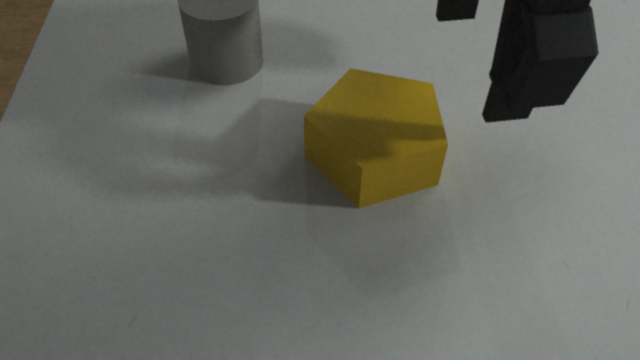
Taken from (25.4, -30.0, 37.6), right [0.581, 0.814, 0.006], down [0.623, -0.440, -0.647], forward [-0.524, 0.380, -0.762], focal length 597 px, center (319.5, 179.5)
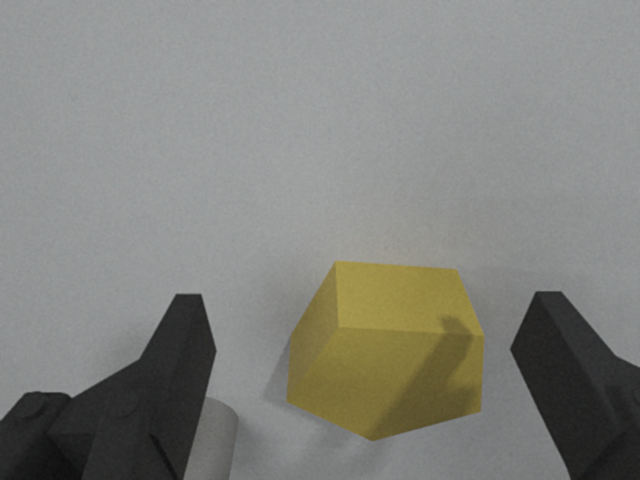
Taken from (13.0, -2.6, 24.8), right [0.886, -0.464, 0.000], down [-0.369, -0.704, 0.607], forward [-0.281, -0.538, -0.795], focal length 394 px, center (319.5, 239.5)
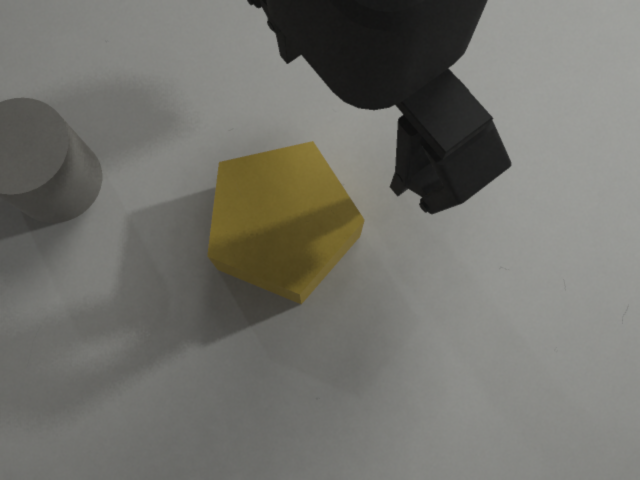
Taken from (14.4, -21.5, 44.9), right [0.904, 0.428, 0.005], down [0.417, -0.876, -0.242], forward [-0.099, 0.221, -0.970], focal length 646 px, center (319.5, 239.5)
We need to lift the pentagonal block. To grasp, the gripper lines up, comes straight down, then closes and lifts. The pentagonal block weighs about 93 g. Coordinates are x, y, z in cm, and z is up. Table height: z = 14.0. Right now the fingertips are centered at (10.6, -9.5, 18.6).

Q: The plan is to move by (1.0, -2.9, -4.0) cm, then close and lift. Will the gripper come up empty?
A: No
